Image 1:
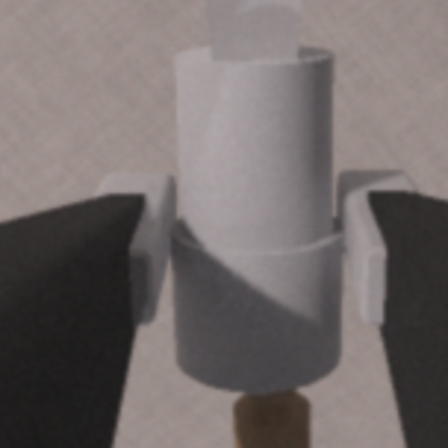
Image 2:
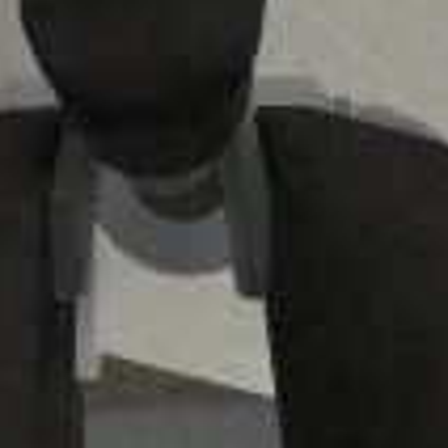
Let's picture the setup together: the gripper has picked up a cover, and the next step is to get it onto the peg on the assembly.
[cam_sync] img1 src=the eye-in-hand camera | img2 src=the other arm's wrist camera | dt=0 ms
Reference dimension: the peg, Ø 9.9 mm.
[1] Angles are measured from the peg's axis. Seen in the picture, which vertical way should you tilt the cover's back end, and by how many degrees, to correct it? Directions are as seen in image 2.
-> Down, 3°
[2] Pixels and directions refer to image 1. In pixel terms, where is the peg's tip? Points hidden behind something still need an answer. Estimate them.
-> (272, 393)
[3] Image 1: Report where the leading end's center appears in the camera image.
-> (258, 356)
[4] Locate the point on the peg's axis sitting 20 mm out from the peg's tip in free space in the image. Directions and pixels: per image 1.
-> (271, 245)
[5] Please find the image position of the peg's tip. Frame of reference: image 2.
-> (165, 148)
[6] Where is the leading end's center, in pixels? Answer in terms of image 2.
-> (183, 169)
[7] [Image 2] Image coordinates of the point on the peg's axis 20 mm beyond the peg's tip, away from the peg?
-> (170, 183)
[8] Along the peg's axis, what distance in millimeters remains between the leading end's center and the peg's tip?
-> 5.8 mm
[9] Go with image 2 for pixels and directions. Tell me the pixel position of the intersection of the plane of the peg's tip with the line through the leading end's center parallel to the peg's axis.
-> (182, 158)
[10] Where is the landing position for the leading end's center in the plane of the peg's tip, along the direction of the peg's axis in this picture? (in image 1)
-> (258, 397)
